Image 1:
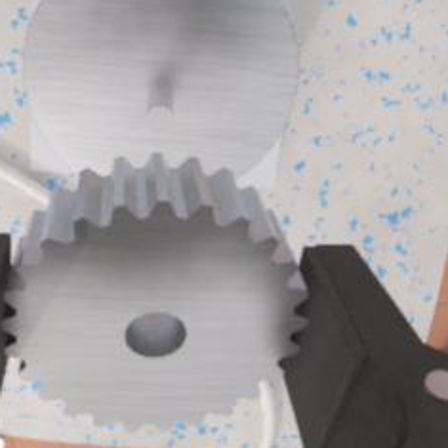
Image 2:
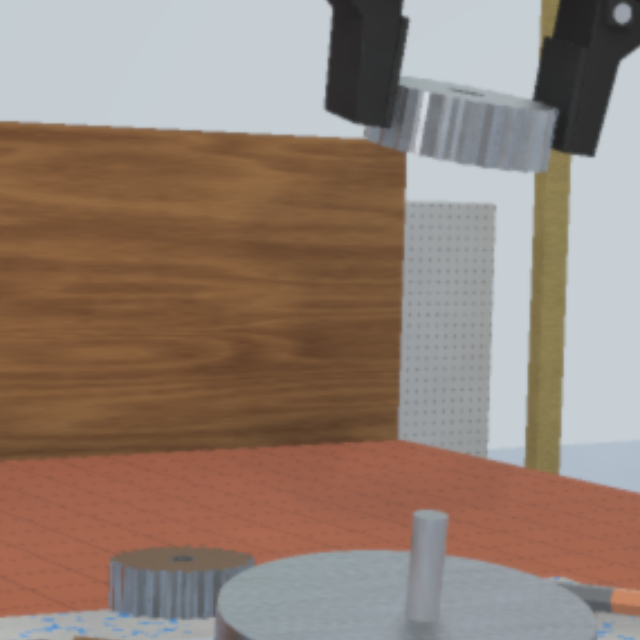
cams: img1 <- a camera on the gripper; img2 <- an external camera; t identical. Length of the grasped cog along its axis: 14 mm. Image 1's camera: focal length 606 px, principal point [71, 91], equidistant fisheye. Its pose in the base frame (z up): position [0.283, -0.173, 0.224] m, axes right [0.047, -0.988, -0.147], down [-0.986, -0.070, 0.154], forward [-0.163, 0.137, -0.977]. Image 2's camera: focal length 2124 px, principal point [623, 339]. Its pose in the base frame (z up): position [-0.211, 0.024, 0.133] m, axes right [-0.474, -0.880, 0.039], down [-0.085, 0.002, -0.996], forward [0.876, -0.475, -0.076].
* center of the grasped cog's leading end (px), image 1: [151, 276]
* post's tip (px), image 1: [159, 120]
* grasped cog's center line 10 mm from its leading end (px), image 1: [154, 317]
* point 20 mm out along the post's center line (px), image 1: [158, 145]
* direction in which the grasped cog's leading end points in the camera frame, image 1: [0.07, -0.32, 0.95]
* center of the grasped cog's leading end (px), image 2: [455, 152]
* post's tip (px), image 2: [430, 514]
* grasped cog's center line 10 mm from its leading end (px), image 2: [463, 110]
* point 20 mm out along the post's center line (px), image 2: [437, 432]
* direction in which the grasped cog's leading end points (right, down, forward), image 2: [-0.19, 0.97, 0.18]
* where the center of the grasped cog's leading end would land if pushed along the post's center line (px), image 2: [425, 510]
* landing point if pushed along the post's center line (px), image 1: [160, 108]

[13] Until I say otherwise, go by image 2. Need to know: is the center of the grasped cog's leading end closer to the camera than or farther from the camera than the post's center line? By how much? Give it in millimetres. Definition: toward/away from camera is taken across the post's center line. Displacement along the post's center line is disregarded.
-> farther, 3.1 mm

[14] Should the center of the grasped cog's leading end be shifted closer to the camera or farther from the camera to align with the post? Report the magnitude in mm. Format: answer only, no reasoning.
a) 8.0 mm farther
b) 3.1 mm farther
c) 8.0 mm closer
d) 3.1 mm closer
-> d

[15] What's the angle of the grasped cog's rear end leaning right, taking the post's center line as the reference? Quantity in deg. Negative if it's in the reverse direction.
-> 5.2
